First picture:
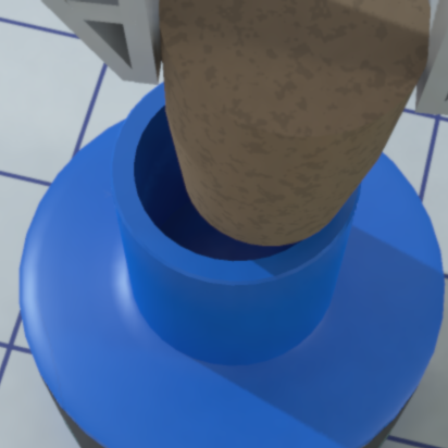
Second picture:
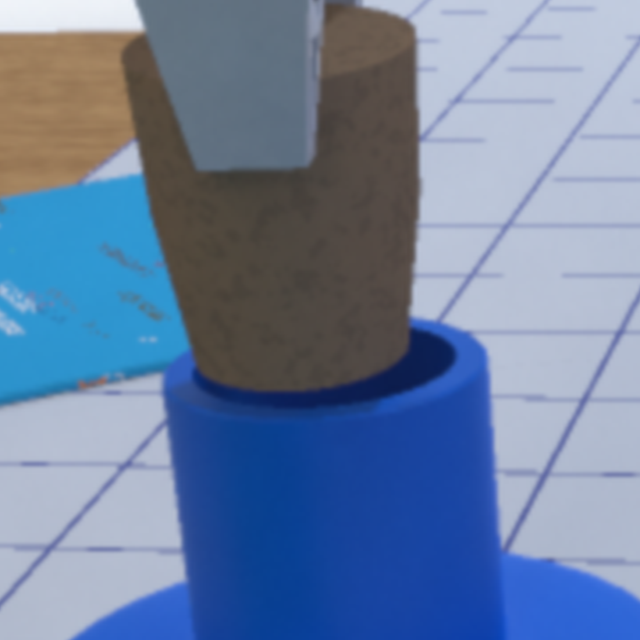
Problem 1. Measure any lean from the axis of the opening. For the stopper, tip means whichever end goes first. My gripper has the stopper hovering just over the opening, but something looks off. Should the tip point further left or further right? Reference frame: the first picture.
Further right.
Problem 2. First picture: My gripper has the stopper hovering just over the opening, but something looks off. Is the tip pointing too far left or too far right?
Too far left.
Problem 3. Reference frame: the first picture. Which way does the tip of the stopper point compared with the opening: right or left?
Left
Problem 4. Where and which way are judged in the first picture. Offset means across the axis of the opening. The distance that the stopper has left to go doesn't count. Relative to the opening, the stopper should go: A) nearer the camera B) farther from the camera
B
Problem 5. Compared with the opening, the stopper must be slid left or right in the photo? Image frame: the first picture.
Left
